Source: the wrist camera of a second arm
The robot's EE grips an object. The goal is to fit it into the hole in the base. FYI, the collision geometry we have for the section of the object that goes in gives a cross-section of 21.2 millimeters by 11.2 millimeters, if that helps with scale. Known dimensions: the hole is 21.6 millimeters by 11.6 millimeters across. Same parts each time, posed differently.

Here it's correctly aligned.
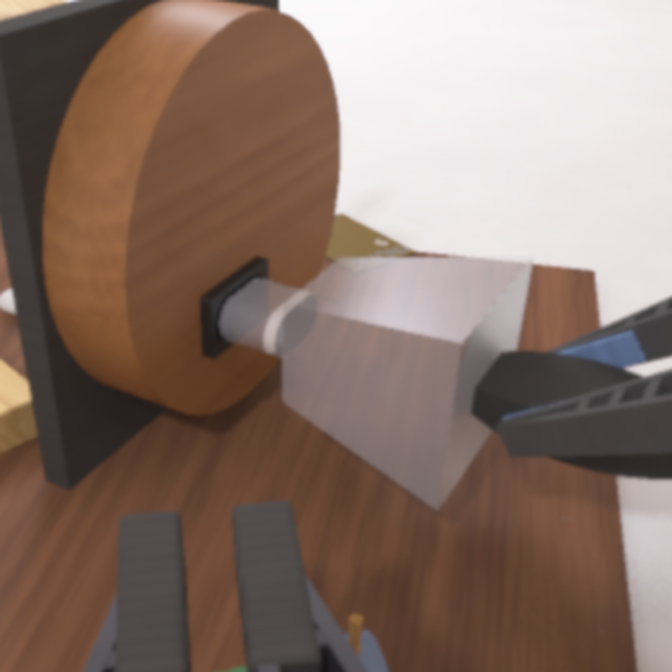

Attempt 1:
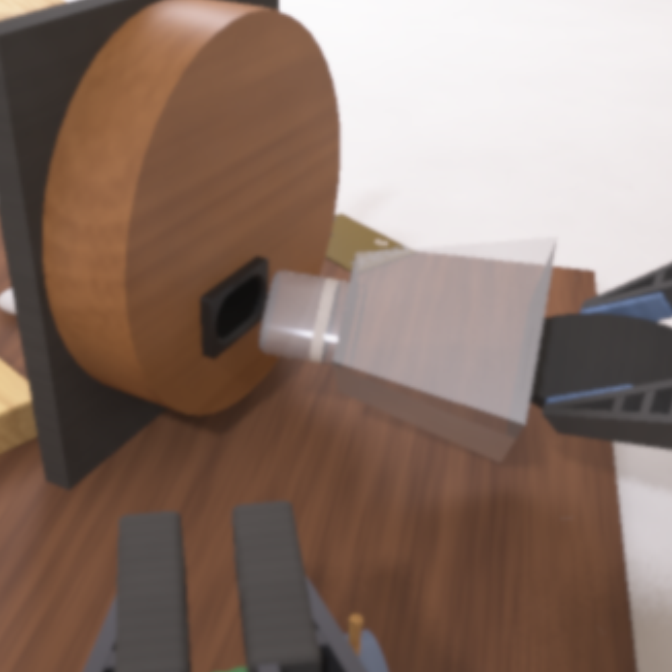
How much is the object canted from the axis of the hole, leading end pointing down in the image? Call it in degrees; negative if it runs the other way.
+6
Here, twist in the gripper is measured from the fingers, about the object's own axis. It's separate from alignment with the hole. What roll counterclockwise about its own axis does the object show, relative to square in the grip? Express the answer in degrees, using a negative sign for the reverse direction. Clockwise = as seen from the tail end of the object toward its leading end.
+19
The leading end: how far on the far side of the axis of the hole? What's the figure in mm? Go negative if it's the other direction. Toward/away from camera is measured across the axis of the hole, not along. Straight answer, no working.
+3.8
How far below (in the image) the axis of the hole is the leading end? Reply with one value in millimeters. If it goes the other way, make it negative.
-1.3
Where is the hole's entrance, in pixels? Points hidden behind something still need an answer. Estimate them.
(241,308)
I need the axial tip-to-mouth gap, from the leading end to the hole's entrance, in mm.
5.7 mm

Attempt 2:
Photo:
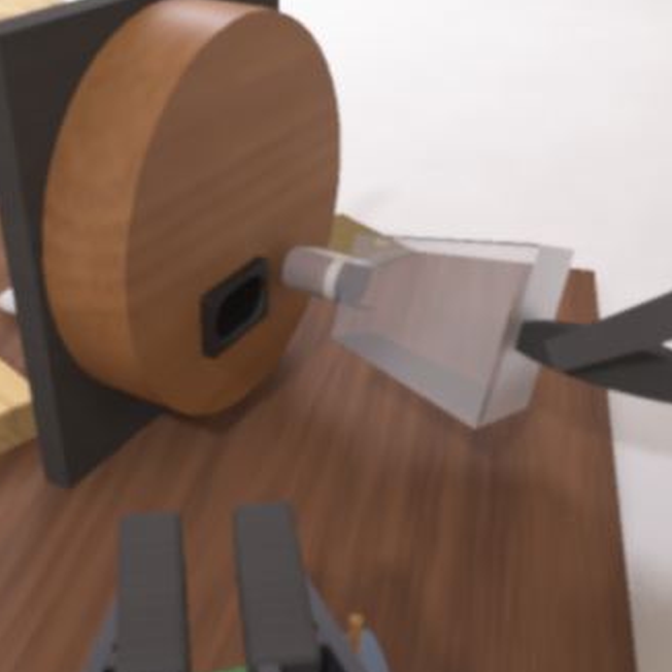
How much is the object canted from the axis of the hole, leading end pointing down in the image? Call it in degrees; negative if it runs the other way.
-1
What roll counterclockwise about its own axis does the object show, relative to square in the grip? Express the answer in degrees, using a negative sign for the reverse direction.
0
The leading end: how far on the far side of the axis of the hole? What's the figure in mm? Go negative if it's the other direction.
+24.0
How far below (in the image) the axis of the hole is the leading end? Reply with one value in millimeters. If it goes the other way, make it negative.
-14.2
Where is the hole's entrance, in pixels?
(241,308)
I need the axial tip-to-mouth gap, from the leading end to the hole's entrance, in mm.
1.5 mm
